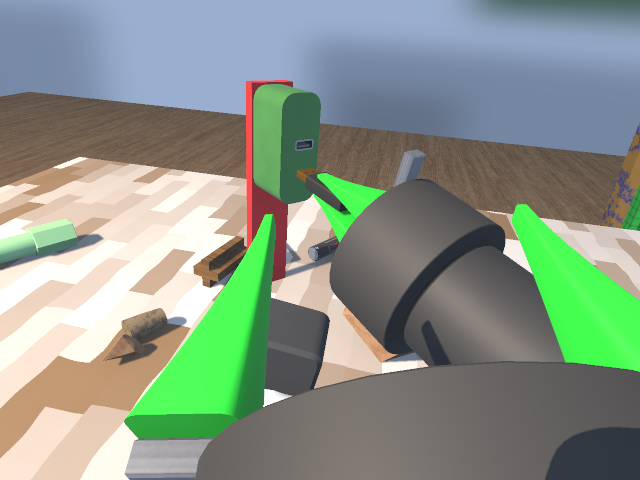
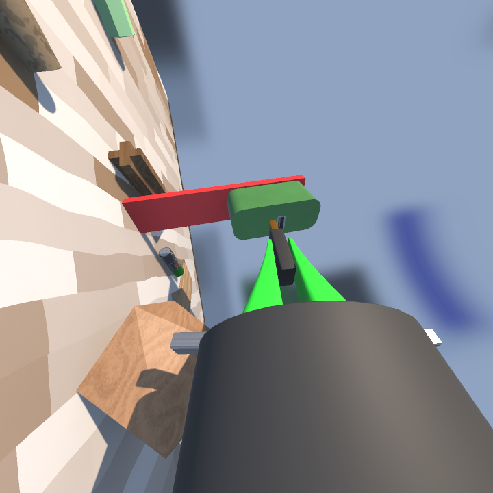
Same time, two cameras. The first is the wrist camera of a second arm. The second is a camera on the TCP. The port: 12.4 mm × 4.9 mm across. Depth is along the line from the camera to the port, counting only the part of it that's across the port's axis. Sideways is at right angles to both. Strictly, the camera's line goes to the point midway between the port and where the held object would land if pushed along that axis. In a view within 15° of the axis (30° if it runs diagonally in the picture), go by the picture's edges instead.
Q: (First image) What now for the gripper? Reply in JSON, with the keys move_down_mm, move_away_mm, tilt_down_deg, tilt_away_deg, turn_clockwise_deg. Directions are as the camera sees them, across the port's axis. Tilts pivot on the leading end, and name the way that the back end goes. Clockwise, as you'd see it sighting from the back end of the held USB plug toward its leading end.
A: {"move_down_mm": -15.9, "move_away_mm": 3.1, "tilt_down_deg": -5, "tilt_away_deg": -4, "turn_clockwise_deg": 0}

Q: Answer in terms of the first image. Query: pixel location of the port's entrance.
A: (304, 144)

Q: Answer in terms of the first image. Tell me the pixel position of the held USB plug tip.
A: (304, 172)

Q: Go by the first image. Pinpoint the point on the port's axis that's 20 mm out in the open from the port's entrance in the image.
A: (322, 152)

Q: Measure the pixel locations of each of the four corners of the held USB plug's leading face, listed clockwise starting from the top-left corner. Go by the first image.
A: (296, 170), (312, 167), (311, 173), (296, 176)

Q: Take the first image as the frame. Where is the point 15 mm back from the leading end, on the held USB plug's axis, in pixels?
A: (318, 181)

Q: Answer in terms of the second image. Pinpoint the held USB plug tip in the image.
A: (272, 226)

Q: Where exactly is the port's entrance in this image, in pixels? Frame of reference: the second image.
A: (280, 223)

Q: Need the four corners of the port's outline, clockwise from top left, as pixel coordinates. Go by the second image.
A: (278, 217), (284, 216), (282, 228), (277, 229)

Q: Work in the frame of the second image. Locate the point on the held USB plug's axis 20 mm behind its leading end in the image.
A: (277, 245)

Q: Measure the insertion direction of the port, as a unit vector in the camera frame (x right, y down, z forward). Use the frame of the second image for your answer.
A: [-0.19, -0.68, 0.71]

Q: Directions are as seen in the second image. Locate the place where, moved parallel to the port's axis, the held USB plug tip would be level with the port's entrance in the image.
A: (266, 215)

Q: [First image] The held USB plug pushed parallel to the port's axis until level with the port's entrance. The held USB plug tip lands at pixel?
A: (291, 165)

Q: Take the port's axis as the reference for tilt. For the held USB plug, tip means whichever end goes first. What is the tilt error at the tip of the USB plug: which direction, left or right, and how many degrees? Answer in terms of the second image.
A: Right, 6.2°

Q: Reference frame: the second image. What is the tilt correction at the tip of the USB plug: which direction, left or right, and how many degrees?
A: Left, 6.2°
